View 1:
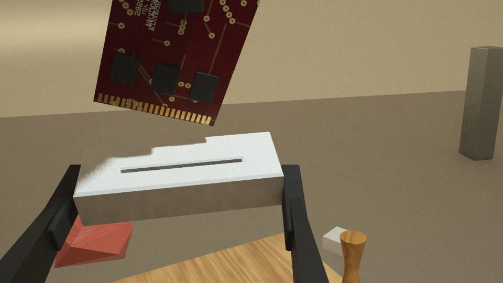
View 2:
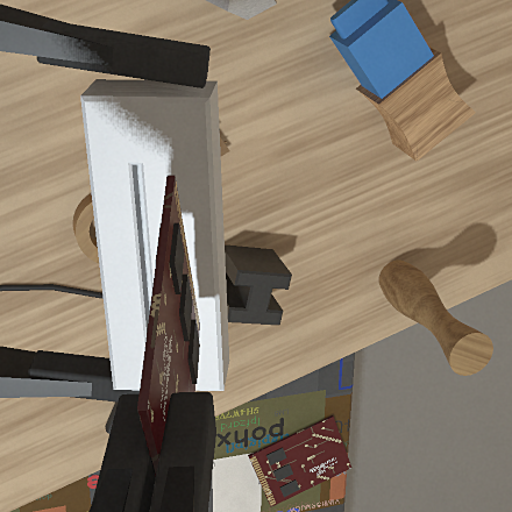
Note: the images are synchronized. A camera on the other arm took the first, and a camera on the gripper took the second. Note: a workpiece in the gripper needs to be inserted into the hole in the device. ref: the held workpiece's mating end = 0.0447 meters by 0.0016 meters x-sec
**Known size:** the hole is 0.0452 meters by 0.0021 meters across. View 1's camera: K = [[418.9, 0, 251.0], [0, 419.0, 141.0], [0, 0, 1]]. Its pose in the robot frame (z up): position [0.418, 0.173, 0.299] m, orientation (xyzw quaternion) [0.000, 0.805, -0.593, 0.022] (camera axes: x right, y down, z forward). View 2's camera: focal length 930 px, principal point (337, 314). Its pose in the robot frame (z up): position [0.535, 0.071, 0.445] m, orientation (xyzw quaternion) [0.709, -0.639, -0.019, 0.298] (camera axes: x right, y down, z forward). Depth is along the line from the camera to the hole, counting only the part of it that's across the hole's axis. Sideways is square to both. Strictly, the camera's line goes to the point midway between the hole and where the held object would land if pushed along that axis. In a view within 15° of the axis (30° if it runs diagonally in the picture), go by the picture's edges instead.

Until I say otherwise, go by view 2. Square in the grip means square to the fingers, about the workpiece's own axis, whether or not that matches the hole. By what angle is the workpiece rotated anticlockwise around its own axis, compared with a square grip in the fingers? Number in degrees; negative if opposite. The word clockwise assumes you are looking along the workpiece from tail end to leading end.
0
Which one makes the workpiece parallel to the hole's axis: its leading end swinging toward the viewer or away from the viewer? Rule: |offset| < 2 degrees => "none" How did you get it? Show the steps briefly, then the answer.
Leading end at (185, 255)
30 mm back along its center line: (174, 364)
If it were straight, that would be at (163, 321)
The difference has a component of 42.0 px away from the viewer
At about 4.56 px/mm, that's 42.0 / 4.56 = 9.2 mm
Its tail end leans asin(9.2 / 30) = 18° that way, so its leading end points toward the viewer
Final answer: Away
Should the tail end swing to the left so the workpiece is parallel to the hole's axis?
Yes
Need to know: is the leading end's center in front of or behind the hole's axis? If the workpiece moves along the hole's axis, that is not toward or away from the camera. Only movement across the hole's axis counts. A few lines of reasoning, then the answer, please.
View 2: leading end at (185, 255), hole at (144, 258)
View 1: leading end at (156, 113), hole at (181, 164)
Let g be the gap along the axis, d the offset away from view 2's camera, and s the offset to the right in view 2
s ≈ 8.2 mm
In view 2 it looks -3.9 mm out along the axis: 0.44 g + 0.89 d - 0.04 s = -3.9
In view 1 it looks 20.1 mm out along the axis: 0.77 g - 0.28 d + 0.58 s = 20.1
Solving: g = 15.7 mm, d = -11.8 mm
Final answer: In front
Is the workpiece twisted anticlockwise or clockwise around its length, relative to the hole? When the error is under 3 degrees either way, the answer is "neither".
neither
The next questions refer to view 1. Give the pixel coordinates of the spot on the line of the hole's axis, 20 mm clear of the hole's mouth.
(176, 120)
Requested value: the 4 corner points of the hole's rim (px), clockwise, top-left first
(120, 168), (241, 157), (241, 160), (119, 172)
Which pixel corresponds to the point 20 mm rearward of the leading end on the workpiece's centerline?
(169, 66)
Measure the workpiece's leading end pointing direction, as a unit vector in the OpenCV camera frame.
[-0.35, 0.80, 0.49]
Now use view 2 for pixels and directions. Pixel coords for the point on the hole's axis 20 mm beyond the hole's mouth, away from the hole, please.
(127, 296)
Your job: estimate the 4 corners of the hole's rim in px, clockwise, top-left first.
(131, 165), (140, 165), (155, 342), (147, 342)
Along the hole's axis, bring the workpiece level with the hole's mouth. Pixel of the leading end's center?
(194, 227)
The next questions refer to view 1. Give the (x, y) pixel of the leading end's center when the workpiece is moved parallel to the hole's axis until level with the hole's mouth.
(161, 146)
